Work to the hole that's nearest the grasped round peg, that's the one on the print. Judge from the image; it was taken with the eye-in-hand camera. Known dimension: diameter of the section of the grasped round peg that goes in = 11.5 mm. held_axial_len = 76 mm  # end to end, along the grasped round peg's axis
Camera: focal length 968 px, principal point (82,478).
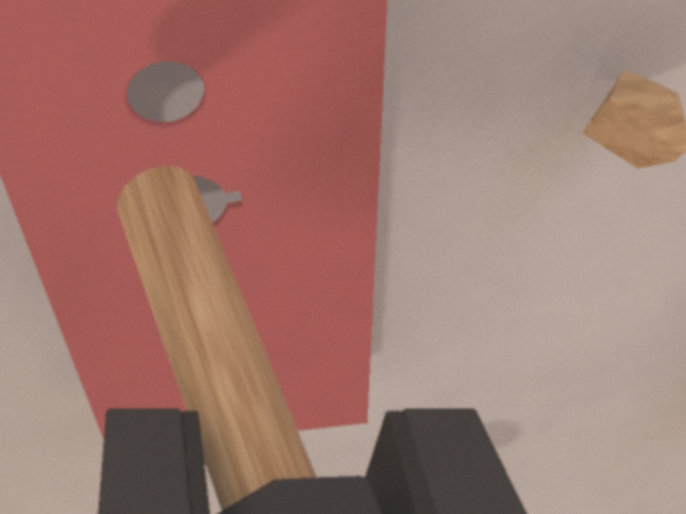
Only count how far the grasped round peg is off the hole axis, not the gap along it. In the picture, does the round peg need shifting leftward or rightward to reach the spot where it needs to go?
It needs shifting rightward.
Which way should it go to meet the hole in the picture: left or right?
Right
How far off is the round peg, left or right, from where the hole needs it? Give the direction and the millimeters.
1.9 mm left
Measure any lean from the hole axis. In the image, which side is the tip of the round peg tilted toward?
Left
